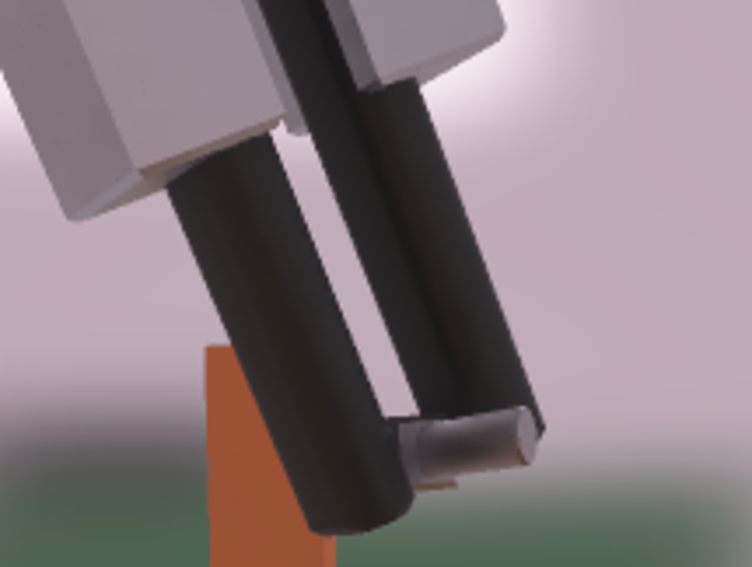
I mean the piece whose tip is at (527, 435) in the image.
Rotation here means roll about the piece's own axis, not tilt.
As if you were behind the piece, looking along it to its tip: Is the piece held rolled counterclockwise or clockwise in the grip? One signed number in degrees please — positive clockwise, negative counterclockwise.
-19.1

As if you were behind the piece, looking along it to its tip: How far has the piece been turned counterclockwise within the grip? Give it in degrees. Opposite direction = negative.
+19.1

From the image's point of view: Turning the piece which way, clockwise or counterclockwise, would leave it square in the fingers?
Counterclockwise
